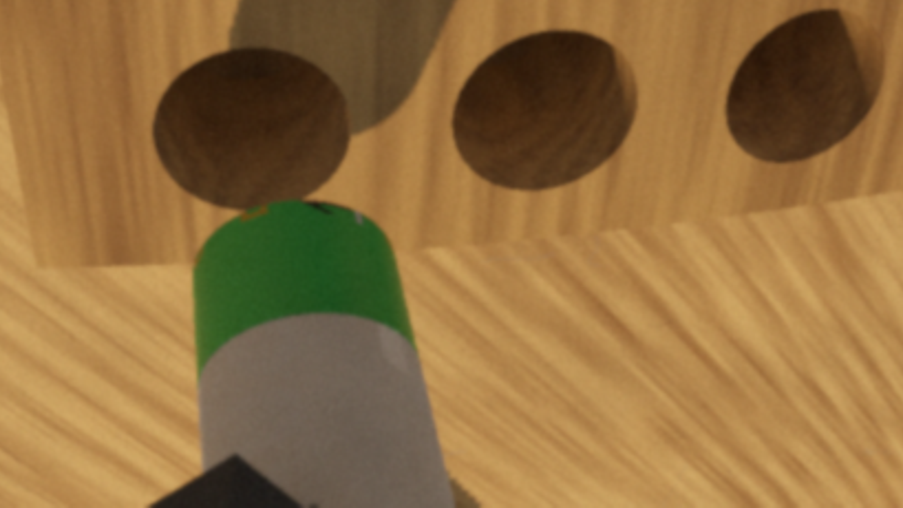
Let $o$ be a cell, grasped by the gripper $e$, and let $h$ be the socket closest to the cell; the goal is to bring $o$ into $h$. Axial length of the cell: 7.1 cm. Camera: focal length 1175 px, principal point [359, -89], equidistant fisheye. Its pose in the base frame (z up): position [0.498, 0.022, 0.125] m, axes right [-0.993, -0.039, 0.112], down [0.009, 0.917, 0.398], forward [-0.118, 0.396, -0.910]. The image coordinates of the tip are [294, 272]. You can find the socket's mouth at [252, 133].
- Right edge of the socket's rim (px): [351, 125]
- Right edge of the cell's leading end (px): [395, 261]
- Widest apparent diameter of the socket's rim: 198 px
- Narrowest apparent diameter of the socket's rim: 163 px
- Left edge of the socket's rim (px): [153, 139]
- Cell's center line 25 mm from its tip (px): [322, 470]
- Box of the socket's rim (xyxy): [152, 47, 350, 211]
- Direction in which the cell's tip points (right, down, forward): [-0.14, -0.47, 0.87]
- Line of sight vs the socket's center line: 34°
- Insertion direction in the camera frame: [-0.11, -0.40, 0.91]
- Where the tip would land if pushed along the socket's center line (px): [284, 179]
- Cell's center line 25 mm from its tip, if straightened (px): [314, 457]

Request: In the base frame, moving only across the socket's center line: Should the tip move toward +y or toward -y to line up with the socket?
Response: -y

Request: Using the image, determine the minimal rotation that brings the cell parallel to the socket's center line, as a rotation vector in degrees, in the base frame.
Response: [5, 2, 0]

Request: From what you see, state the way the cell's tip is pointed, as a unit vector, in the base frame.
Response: [0.03, -0.08, -1.00]

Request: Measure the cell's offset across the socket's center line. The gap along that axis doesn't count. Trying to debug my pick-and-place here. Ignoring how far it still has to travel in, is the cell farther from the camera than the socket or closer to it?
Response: Farther

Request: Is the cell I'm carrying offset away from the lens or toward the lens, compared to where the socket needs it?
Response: It's offset away from the lens.

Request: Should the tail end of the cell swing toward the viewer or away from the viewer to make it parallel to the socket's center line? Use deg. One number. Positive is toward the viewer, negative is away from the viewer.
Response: 5

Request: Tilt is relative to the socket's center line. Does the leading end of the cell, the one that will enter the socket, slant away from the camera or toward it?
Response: toward

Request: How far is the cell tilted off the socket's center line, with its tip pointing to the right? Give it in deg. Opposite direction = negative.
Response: -1

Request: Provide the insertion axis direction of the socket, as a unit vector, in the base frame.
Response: [0.00, 0.00, -1.00]

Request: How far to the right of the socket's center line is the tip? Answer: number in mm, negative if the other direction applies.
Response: 3.2

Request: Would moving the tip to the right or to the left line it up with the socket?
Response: Left
